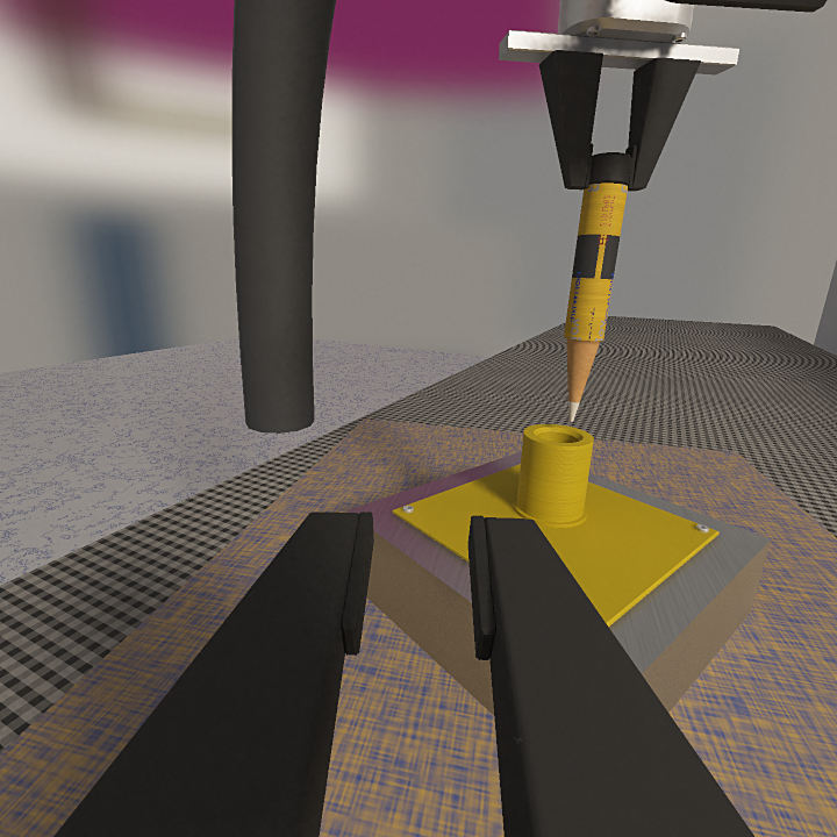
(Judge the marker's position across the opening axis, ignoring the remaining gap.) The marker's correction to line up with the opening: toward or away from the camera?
Toward
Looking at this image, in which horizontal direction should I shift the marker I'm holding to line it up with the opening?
To the left.
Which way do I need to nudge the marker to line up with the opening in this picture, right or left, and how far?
Left, 5.2 mm
